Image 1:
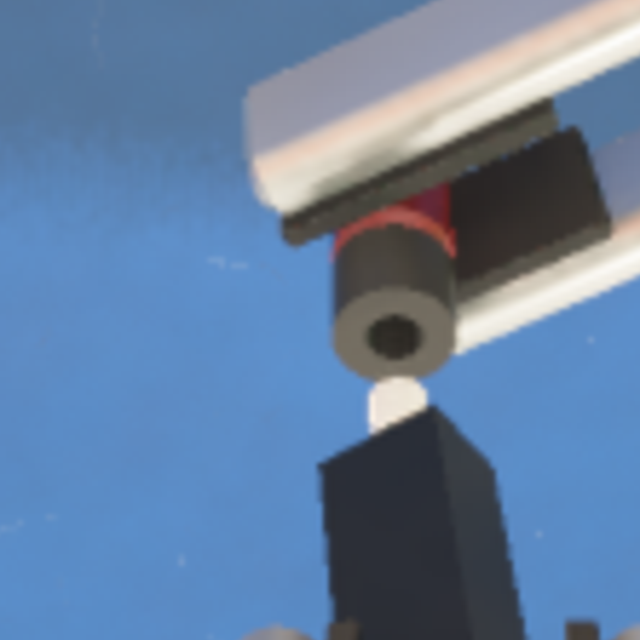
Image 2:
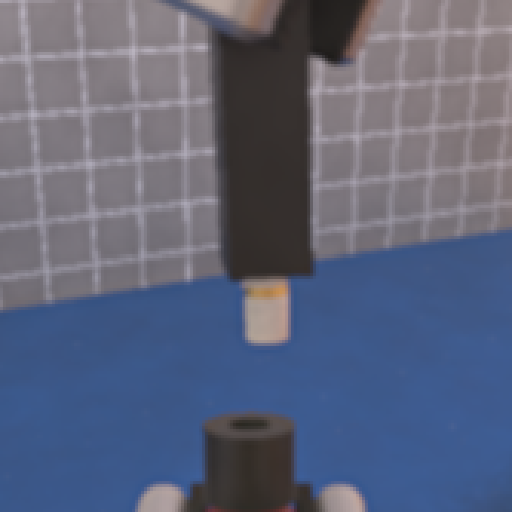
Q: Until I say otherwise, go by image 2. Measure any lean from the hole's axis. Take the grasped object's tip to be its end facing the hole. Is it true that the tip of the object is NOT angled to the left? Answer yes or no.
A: yes

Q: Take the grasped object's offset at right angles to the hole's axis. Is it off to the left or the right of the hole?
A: right

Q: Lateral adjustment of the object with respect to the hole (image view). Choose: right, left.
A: Left

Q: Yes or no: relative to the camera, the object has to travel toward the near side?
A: No

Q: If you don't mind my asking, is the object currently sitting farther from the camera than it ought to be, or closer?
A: closer

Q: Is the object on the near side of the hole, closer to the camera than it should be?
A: Yes

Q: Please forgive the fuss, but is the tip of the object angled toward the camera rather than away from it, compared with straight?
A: No

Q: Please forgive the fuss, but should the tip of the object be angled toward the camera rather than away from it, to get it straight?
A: Yes

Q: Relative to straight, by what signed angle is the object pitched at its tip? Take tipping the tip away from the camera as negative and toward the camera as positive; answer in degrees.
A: -4°
